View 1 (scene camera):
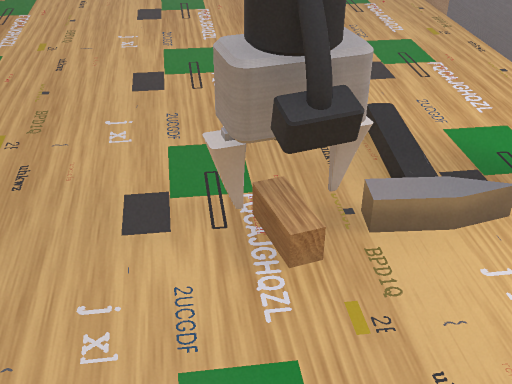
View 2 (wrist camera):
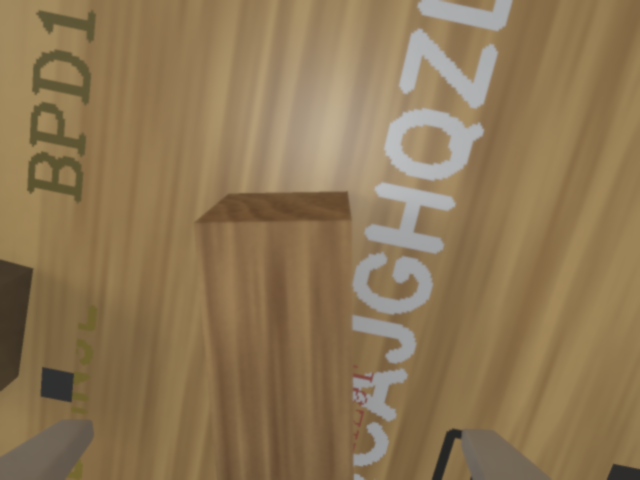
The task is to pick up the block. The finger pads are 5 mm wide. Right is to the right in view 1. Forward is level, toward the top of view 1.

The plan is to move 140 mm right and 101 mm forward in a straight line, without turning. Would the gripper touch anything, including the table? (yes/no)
no
